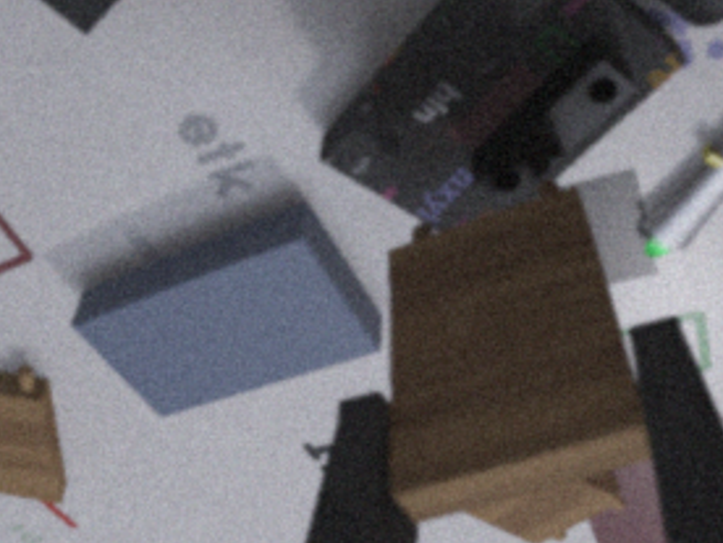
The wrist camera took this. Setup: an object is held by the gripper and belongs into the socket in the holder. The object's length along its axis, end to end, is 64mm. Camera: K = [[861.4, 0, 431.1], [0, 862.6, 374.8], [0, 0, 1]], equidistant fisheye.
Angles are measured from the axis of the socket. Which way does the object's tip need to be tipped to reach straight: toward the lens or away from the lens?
Toward the lens, by 2°.
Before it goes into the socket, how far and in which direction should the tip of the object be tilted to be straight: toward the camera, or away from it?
2° toward the camera
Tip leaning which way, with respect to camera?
Away from the camera.
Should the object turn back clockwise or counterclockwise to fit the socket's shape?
counterclockwise
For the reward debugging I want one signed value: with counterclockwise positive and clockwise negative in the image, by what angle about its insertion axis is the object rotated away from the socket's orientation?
-29°
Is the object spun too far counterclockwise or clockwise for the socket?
Clockwise
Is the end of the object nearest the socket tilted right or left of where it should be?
left
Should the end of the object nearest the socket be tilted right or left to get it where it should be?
right
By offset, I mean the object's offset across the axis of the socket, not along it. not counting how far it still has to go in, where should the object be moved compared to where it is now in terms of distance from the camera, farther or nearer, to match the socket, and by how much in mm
nearer, 14 mm
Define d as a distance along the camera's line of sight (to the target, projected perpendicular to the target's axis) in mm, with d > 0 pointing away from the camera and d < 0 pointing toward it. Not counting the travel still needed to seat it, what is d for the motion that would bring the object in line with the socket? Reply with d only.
-14
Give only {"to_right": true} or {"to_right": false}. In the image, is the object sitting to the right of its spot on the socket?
{"to_right": false}
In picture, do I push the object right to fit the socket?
Yes
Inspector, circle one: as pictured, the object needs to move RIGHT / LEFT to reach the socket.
Right
